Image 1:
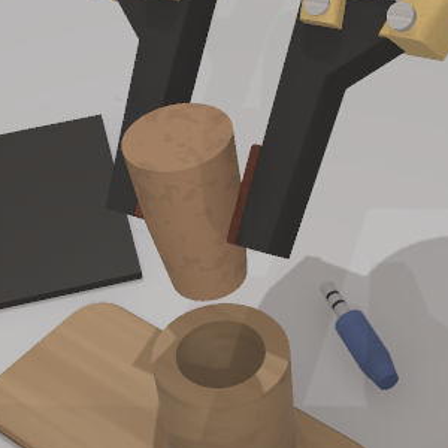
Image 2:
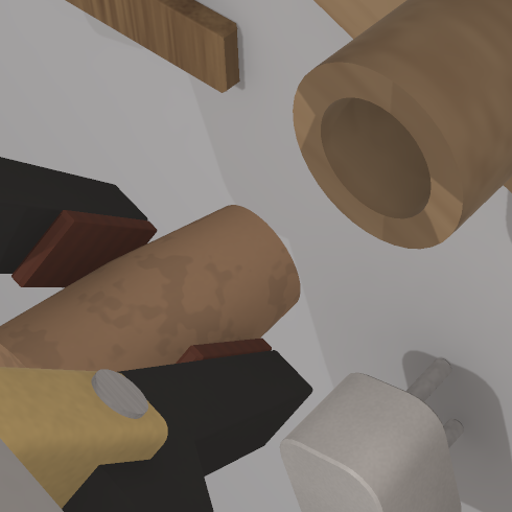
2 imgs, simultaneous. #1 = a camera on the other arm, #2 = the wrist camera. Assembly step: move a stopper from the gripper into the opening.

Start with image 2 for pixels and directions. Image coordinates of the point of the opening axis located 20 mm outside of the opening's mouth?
(271, 246)
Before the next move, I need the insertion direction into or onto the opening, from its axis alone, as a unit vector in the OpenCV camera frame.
[0.62, -0.59, 0.52]
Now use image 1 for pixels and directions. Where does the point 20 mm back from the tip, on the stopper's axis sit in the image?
(189, 190)
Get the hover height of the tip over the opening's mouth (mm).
22.3
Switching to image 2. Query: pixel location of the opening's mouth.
(374, 160)
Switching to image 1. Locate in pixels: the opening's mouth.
(220, 353)
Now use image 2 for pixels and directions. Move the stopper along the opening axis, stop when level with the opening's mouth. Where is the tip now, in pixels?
(373, 160)
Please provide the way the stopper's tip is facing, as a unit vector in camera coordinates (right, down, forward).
[0.68, -0.53, 0.50]
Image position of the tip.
(258, 257)
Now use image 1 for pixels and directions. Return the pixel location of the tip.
(209, 274)
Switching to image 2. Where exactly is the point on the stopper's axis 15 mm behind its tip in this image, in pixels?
(159, 325)
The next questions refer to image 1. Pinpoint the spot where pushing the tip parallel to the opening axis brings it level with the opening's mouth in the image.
(220, 353)
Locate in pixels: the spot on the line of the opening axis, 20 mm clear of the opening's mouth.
(211, 283)
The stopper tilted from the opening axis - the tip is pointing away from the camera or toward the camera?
Toward
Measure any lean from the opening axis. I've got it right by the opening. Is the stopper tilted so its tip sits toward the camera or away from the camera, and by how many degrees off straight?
Tip toward the camera, 3°
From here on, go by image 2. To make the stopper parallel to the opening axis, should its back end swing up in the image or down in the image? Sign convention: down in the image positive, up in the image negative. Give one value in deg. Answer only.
+5
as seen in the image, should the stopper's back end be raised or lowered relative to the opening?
it should be lowered.
